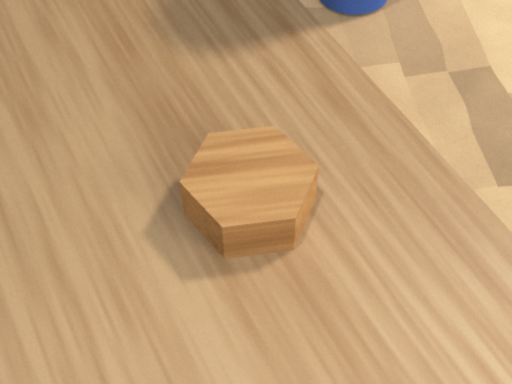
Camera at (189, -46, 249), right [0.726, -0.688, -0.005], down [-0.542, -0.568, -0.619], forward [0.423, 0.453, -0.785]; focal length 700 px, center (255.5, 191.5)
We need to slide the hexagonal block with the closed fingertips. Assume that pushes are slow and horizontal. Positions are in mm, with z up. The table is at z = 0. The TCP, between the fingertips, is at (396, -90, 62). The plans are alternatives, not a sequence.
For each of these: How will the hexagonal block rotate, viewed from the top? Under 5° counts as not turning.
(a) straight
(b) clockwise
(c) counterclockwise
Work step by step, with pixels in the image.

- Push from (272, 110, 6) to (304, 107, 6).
Center of mass: (250, 190)
Path: (148, 231) to (209, 194)
Looking along the push, its line passes 13 mm left of the center of mass.
Pushing on the left turns it clockwise.
Answer: b

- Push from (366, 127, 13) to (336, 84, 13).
Center of mass: (250, 190)
Path: (279, 92) to (299, 175)
Looking along the push, its line passes 22 mm left of the center of mass.
Pushing on the left turns it clockwise.
Answer: b

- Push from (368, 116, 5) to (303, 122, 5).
Center of mass: (250, 190)
Path: (298, 112) to (187, 178)
Looking along the push, its line passes 27 mm right of the center of mass.
Pushing on the right turns it counterclockwise.
Answer: c

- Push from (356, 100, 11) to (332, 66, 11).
Center of mass: (250, 190)
Path: (303, 135) to (322, 206)
Looking along the push, its line passes 29 mm left of the center of mass.
Pushing on the left turns it clockwise.
Answer: b

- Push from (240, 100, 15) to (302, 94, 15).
Center of mass: (250, 190)
Path: (97, 280) to (226, 200)
The line of the push goes through the center of mass.
That leaves almost no lever to turn it.
Answer: a

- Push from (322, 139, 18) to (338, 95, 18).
Center of mass: (250, 190)
Path: (192, 119) to (285, 152)
Looking along the push, its line passes 22 mm left of the center of mass.
Pushing on the left turns it clockwise.
Answer: b
